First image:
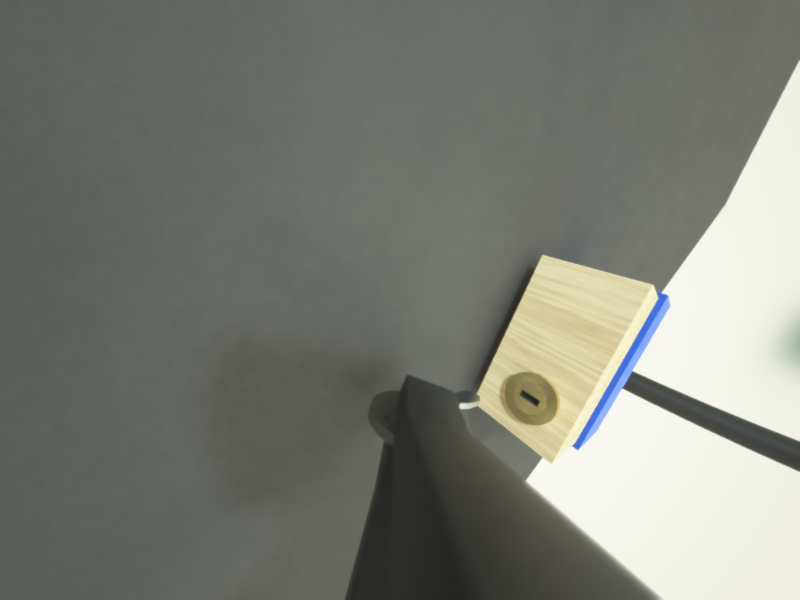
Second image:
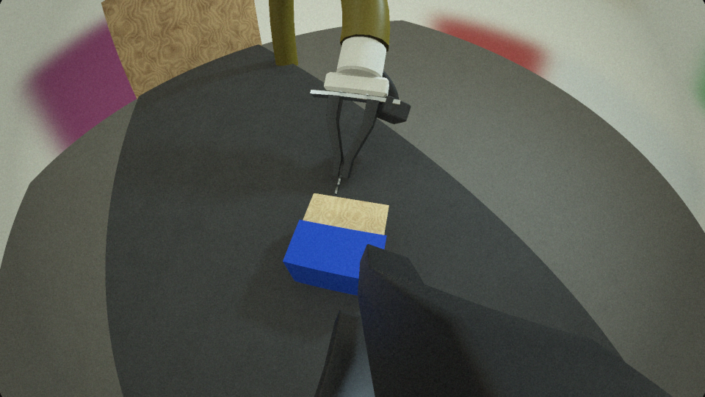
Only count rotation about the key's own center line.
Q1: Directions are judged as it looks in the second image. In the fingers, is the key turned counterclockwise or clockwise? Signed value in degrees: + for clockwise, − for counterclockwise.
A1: 0
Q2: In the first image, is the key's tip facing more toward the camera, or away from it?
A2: Away
